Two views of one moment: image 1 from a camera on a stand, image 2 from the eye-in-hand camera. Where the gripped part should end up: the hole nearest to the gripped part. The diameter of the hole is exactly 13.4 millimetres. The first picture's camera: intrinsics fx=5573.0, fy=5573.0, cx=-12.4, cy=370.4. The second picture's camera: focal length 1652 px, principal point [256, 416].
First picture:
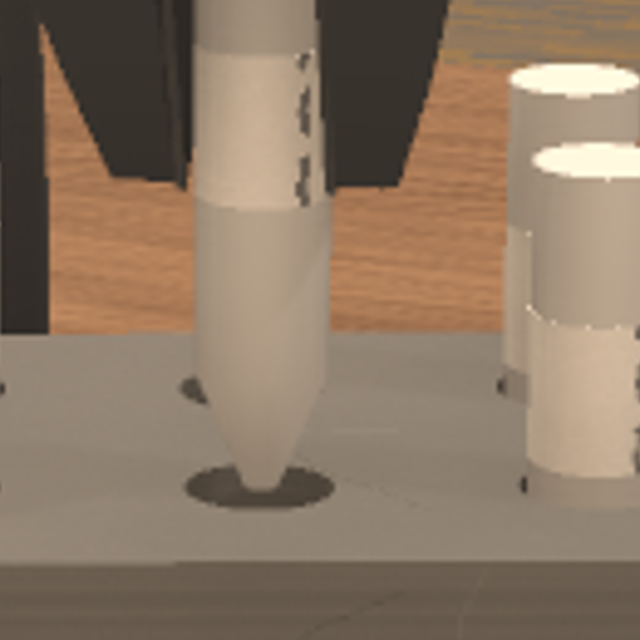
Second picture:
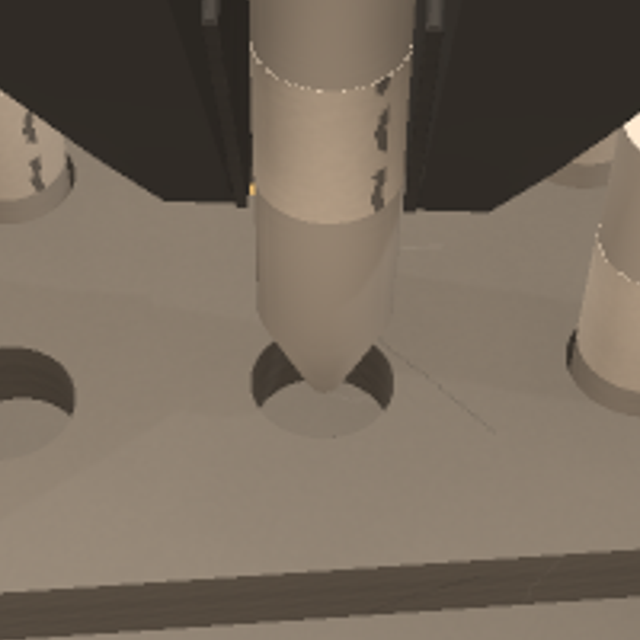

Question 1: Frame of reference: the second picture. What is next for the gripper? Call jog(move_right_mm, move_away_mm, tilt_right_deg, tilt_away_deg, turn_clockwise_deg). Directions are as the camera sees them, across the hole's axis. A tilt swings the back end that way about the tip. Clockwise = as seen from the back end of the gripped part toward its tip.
jog(-0.2, 0.0, 0, 0, 0)
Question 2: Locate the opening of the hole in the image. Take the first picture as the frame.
[259, 486]
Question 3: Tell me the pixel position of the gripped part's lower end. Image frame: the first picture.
[261, 485]
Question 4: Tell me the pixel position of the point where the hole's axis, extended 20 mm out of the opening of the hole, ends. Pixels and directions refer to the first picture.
[260, 270]
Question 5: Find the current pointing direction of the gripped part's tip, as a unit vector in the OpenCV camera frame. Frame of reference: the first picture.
[0.01, 0.96, 0.29]
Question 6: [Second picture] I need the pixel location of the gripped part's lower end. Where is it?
[323, 380]
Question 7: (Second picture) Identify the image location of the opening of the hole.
[322, 381]
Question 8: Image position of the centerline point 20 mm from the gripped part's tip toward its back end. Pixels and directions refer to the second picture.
[327, 230]
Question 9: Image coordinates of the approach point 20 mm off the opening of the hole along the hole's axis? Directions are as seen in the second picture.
[325, 231]
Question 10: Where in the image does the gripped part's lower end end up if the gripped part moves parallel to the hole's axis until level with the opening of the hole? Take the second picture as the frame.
[323, 381]
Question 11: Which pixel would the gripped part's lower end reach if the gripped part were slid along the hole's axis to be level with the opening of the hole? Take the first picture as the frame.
[261, 486]
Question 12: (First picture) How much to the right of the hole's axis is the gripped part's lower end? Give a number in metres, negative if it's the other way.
0.000
